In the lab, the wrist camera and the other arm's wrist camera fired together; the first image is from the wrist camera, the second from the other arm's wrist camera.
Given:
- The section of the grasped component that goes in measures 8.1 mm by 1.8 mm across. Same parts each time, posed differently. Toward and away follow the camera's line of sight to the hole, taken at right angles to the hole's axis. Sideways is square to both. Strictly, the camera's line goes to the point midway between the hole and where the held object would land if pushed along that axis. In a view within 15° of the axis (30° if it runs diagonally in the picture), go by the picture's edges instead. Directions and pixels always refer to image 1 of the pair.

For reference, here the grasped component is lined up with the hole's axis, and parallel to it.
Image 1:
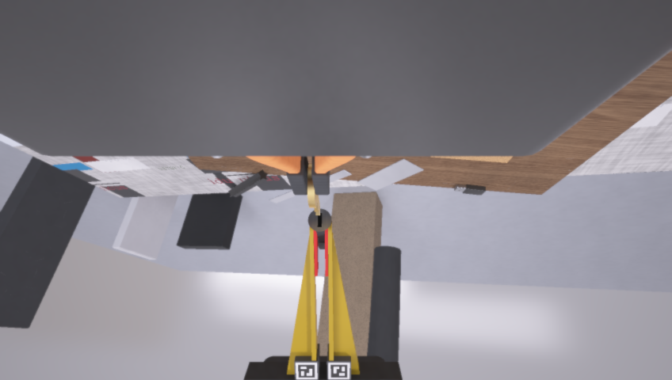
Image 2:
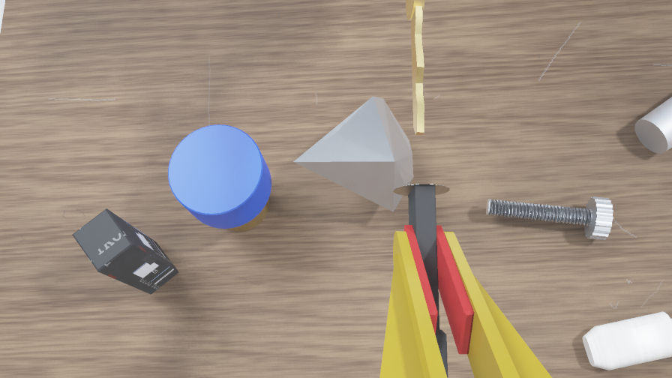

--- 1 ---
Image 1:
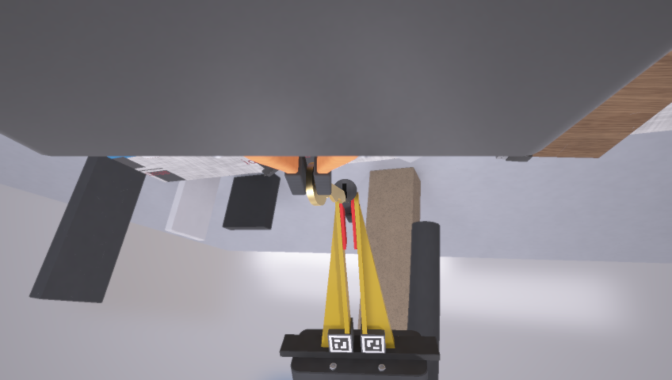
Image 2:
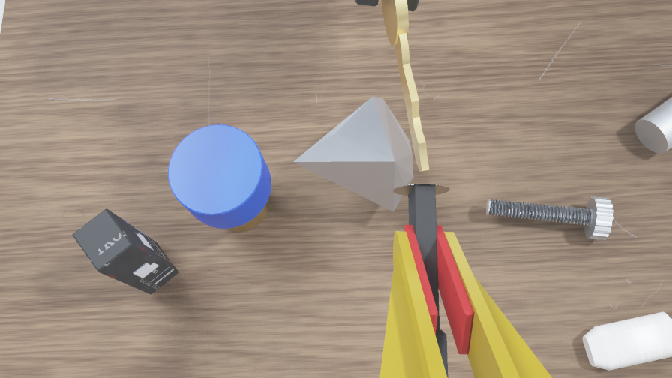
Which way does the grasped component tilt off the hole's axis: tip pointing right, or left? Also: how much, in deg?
right, 11 deg
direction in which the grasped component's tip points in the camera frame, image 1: [0.29, 0.17, 0.94]
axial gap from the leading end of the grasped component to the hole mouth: 3 mm

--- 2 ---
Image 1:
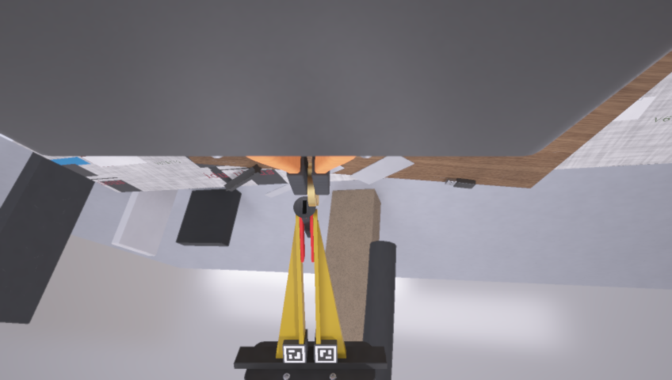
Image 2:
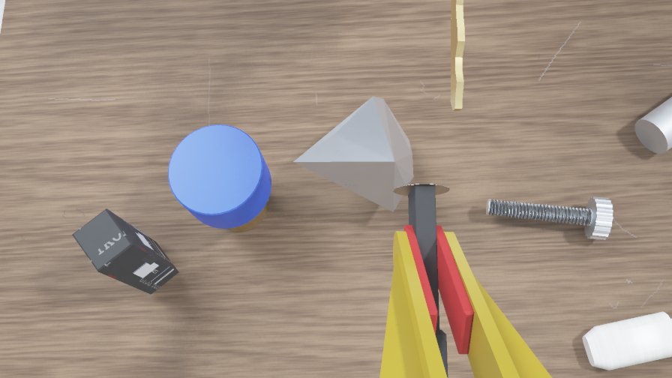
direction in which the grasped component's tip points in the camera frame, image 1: [-0.01, 0.20, 0.98]
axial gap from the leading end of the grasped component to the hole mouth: 20 mm

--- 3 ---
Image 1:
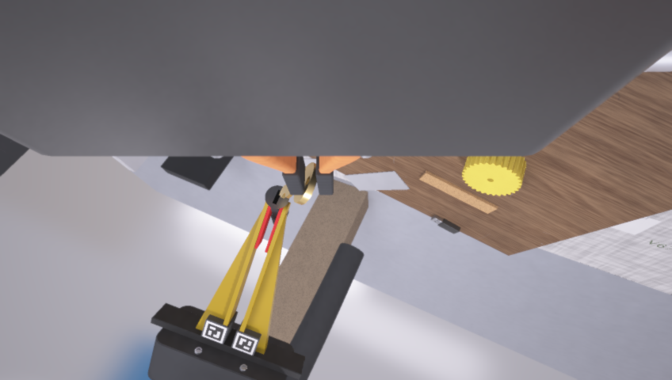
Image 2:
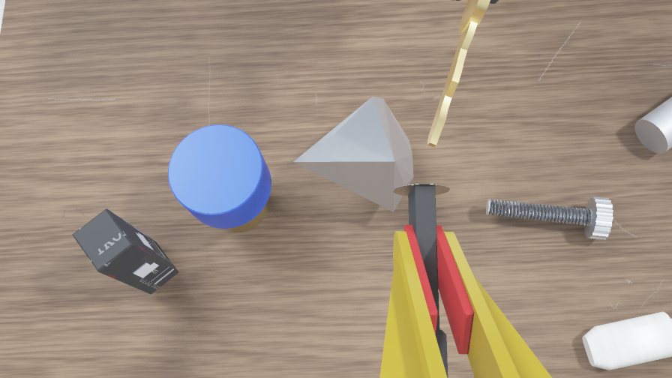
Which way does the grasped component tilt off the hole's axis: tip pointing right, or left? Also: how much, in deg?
left, 17 deg
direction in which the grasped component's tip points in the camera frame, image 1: [-0.41, 0.10, 0.91]
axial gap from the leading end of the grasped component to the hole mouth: 12 mm

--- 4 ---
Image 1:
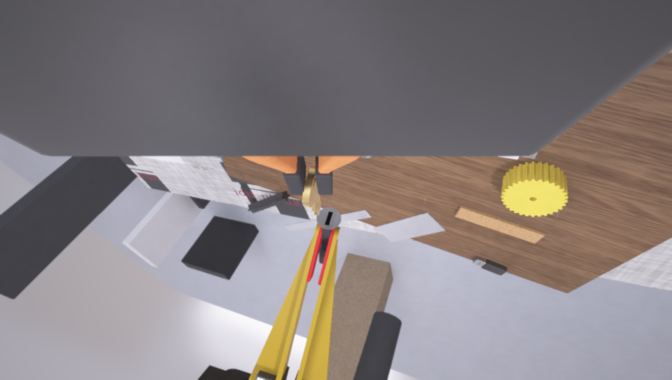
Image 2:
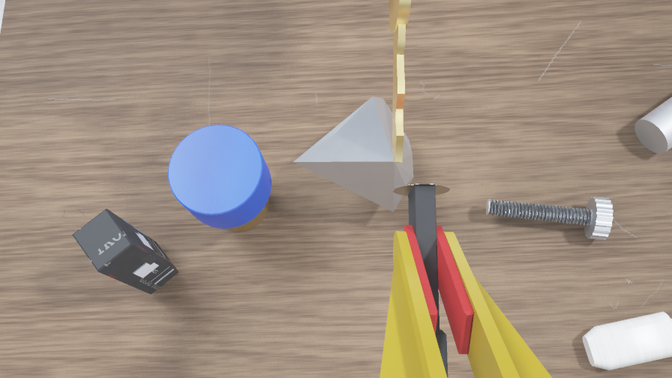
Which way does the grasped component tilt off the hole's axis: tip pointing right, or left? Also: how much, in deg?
right, 3 deg
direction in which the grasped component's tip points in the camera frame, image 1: [0.00, 0.33, 0.94]
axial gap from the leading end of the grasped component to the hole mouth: 7 mm
